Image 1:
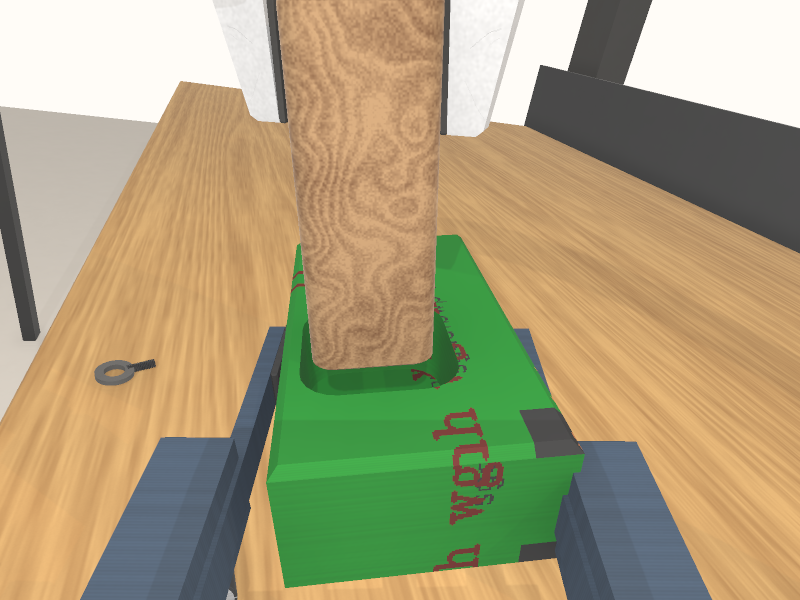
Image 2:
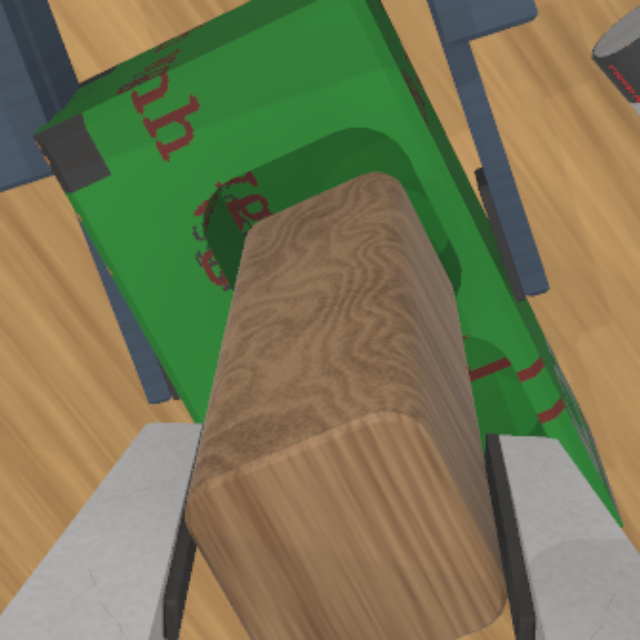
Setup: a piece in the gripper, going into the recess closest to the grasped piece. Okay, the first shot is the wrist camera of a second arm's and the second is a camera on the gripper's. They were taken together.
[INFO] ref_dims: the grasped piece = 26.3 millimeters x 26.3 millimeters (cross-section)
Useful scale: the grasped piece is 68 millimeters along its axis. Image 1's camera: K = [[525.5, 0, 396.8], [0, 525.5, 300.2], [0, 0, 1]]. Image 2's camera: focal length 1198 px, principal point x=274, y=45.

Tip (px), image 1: x=370, y=335
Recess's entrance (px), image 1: x=376, y=344
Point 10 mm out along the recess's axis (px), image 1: x=375, y=306
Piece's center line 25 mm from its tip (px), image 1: x=366, y=235
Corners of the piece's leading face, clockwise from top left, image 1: x=317, y=311, x=415, y=305, x=432, y=363, x=315, y=371
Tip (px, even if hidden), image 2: x=349, y=268
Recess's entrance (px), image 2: x=331, y=250
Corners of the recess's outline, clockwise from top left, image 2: x=183, y=200, x=384, y=109, x=479, y=300, x=282, y=382
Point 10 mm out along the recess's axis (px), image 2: x=330, y=278
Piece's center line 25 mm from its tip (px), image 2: x=348, y=347
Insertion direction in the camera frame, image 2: [0.07, -0.24, 0.97]
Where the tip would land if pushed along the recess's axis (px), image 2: x=349, y=268
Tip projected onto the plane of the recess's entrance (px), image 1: x=370, y=335
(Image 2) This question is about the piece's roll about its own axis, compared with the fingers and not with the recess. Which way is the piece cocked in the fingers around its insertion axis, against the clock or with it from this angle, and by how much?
Against the clock, 27°
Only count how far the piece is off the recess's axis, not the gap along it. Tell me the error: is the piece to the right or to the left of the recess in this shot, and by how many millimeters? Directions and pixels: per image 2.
To the right, 2.8 millimeters
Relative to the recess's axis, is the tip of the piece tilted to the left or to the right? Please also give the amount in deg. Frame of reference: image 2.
0°
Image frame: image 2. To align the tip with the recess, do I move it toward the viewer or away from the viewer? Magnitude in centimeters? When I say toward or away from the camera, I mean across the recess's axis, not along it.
Toward, 0.28 cm
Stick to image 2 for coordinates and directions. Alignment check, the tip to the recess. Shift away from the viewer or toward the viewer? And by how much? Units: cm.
Toward, 0.28 cm
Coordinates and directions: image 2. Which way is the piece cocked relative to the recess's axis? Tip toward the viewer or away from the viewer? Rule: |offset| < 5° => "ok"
ok
